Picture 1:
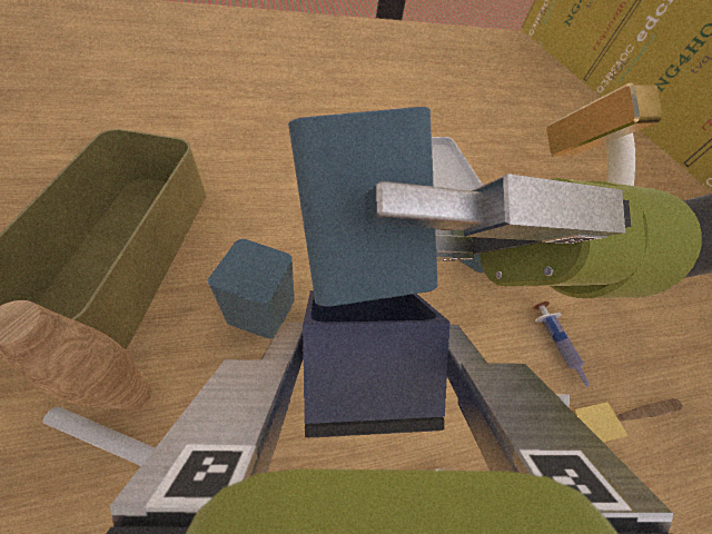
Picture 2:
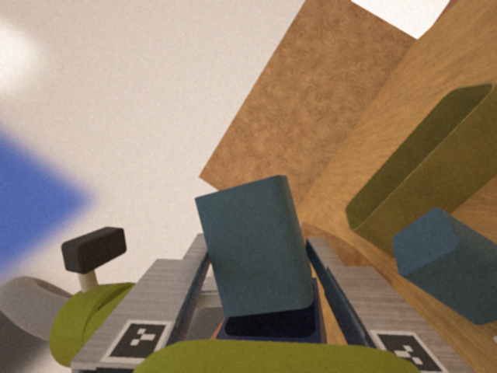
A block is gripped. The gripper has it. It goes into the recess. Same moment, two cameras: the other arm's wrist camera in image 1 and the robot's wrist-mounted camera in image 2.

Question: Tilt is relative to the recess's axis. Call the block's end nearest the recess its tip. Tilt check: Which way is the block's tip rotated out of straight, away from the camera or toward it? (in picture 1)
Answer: The tip is rotated 7° away from the camera.
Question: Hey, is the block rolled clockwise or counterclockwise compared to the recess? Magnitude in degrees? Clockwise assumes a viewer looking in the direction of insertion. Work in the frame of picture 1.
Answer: 2° counterclockwise
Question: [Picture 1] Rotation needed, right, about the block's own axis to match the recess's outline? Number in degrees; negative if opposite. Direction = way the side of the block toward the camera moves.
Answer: -2
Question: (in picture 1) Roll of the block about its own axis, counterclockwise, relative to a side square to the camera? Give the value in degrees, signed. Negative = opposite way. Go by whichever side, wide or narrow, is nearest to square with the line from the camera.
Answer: 8
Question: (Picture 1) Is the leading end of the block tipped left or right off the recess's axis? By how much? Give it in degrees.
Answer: 6° right
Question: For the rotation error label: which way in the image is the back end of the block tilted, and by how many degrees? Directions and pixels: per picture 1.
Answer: Left, 6°
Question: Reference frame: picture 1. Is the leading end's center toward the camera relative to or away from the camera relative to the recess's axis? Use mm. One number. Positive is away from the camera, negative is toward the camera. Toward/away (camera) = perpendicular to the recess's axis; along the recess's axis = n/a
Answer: 1.8
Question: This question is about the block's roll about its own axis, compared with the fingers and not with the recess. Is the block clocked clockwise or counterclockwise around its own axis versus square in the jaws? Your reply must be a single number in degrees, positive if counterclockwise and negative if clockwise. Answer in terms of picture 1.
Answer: -14
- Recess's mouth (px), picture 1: (368, 303)
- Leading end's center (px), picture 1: (369, 280)
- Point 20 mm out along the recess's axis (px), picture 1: (368, 263)
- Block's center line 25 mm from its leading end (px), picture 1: (364, 231)
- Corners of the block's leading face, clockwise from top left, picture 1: (315, 274), (406, 261), (441, 289), (316, 308)
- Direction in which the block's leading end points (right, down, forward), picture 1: [0.11, 0.96, 0.26]
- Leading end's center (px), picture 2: (271, 289)
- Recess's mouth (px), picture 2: (272, 303)
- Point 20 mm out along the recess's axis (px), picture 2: (267, 276)
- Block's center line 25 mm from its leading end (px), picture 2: (262, 253)
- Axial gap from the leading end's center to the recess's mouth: 11.1 mm
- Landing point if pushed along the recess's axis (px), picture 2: (274, 304)
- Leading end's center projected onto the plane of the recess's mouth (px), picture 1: (369, 302)
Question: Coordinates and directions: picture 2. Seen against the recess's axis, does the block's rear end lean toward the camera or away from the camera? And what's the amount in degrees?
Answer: 8° away
